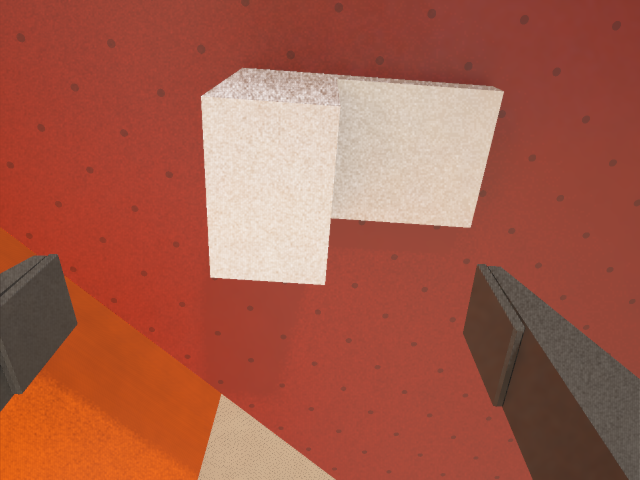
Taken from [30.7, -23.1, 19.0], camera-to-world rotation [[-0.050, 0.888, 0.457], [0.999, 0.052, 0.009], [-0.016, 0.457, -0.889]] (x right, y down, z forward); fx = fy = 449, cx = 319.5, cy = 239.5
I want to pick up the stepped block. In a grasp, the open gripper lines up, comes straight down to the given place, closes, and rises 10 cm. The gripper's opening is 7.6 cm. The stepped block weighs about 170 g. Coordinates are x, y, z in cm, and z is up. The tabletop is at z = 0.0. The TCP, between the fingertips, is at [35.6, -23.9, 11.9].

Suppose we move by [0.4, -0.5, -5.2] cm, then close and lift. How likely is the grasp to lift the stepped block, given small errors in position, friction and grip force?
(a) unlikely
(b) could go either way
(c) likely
b

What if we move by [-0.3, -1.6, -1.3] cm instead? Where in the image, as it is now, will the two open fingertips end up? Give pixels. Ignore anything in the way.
[24, 238] and [380, 246]

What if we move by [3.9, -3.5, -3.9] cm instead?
[48, 320] and [295, 326]

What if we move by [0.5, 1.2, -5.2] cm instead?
[203, 207] and [457, 213]

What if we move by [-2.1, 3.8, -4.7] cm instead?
[289, 131] and [577, 137]

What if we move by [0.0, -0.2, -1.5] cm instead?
[93, 251] and [439, 259]

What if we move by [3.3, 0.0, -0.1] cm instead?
[100, 411] and [438, 420]
